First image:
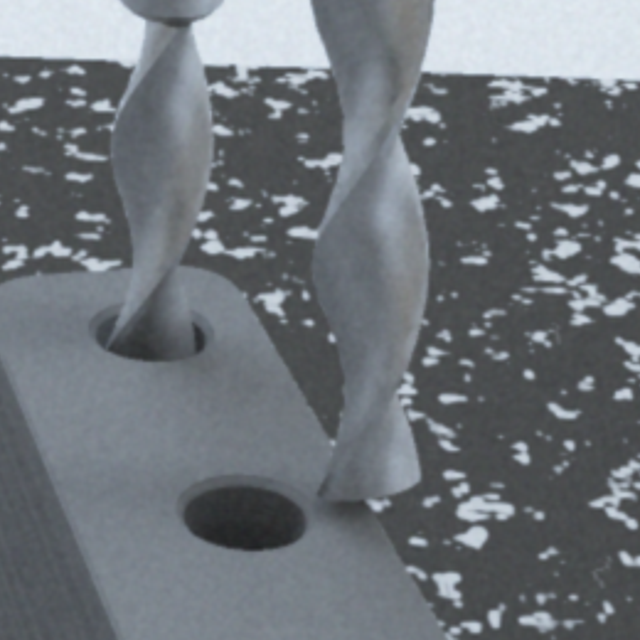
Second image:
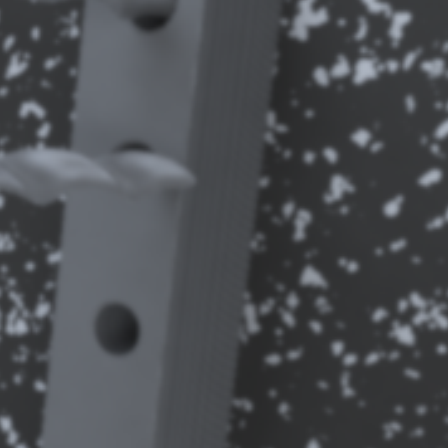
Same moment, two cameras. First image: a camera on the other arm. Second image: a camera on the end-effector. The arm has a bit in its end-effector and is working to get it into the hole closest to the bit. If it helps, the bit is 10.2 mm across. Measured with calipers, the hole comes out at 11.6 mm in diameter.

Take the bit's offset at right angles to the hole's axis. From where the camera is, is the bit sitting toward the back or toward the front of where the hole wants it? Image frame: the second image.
front

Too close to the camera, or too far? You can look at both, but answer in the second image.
Too close.

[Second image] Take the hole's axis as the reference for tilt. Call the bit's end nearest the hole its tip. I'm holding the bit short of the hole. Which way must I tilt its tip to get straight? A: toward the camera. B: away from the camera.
B

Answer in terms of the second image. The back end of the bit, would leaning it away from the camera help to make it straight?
No
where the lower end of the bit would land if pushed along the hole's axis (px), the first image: [366, 504]
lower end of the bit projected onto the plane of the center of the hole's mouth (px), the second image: [180, 177]
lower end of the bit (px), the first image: [368, 484]
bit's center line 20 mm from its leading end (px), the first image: [369, 298]
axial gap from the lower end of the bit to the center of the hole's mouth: 2.2 mm
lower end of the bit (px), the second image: [175, 177]
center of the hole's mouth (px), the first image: [245, 511]
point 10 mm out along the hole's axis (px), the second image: [106, 168]

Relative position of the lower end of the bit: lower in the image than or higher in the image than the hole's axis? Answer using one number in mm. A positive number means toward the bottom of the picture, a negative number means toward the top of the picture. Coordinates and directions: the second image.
1.1
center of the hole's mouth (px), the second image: [131, 170]
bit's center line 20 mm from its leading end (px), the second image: [112, 177]
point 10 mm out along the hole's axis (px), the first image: [254, 418]

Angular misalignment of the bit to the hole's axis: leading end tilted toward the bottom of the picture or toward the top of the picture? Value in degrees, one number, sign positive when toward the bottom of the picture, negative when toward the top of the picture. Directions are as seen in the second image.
-1

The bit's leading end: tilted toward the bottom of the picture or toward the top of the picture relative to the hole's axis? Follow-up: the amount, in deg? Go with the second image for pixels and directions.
up, 1°

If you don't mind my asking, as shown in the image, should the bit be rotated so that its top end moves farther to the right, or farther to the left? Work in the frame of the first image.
Its top end should move 6° farther to the right.
